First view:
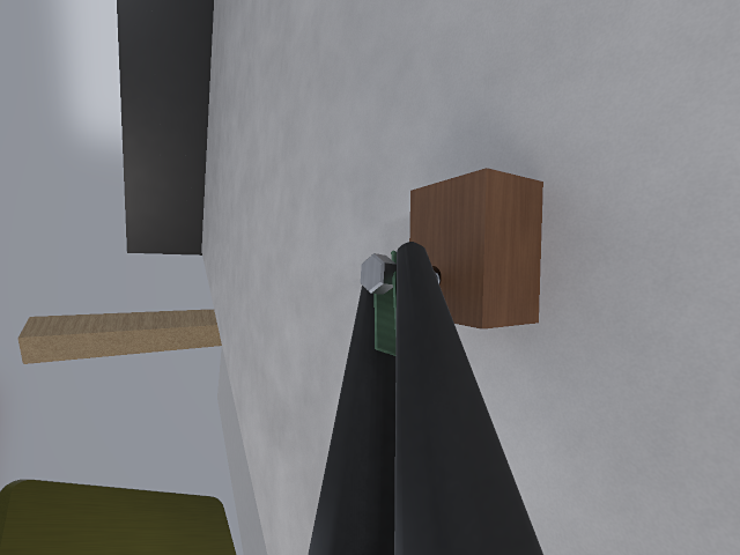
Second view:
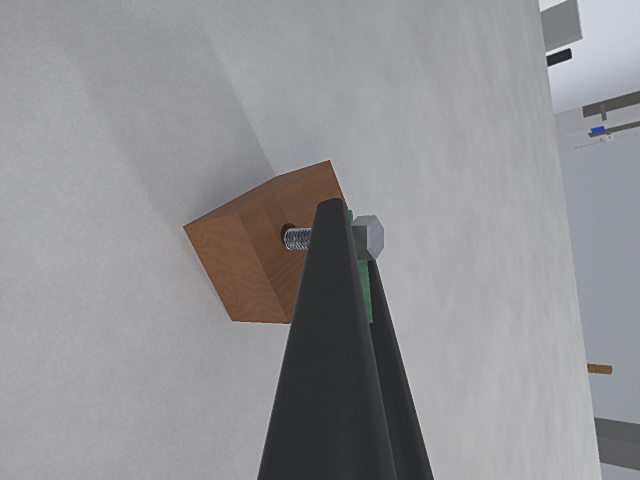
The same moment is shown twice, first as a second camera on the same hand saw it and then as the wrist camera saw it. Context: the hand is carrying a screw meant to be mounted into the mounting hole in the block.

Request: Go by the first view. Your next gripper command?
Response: Tilt the screw's rear end 5.2° toward the bottom of the picture and 9.0° further from the camera, pivoting on its tip. Shift the screw 1.2 mm toward the top of the picture and 0.5 mm further from the camera. Then guide it straight in.
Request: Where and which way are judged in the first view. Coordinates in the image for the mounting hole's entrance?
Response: (433, 277)
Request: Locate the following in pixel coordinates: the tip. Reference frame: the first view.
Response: (432, 281)
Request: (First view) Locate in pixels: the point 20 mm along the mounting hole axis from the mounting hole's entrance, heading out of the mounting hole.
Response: (379, 277)
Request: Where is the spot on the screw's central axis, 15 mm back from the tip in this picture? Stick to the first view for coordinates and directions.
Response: (398, 276)
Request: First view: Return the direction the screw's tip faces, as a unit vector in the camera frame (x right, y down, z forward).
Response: [0.76, 0.09, 0.64]
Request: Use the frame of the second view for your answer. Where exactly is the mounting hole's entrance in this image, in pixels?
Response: (290, 235)
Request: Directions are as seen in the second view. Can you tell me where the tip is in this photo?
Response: (289, 239)
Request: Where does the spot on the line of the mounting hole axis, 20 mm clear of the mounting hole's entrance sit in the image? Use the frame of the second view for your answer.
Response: (348, 226)
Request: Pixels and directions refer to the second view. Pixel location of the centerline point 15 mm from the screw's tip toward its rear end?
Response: (338, 238)
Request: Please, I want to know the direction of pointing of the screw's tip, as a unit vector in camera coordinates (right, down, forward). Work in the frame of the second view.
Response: [-0.85, 0.01, 0.52]
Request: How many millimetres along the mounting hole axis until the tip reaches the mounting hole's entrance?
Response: 0.6 mm
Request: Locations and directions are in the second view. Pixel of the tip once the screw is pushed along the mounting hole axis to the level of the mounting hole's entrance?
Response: (288, 239)
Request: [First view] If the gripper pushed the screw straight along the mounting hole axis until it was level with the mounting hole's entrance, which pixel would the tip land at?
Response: (434, 281)
